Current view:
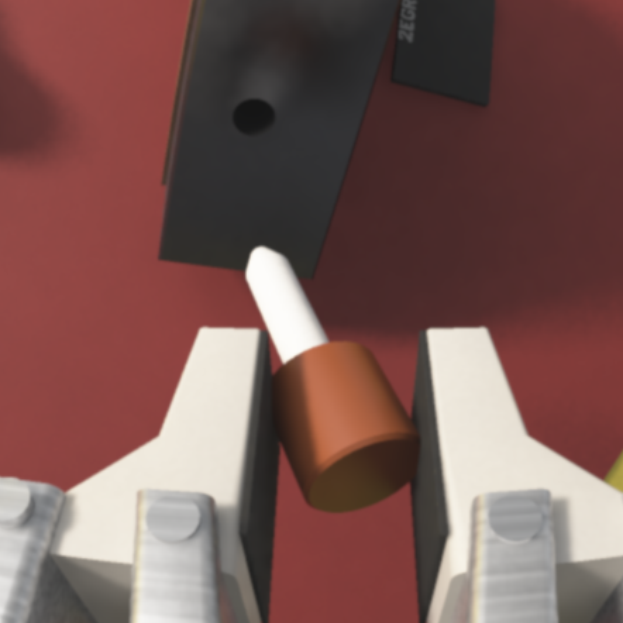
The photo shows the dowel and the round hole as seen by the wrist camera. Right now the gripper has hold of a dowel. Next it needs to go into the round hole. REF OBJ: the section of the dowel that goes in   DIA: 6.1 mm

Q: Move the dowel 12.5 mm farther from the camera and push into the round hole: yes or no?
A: No. That move goes the wrong way. Tilt the dowel's rear end 14 degrees left, pivoting on its tip. Move the dowel 12.5 mm closer to the camera. Then slide it straight in.
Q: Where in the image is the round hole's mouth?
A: (254, 117)
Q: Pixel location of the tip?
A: (260, 254)
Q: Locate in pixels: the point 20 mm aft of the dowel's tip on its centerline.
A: (307, 354)
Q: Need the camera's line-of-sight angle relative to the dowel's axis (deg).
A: 43
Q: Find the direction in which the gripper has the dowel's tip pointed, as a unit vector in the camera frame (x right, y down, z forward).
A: [-0.37, -0.51, 0.78]
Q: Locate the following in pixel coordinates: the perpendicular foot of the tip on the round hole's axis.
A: (257, 181)
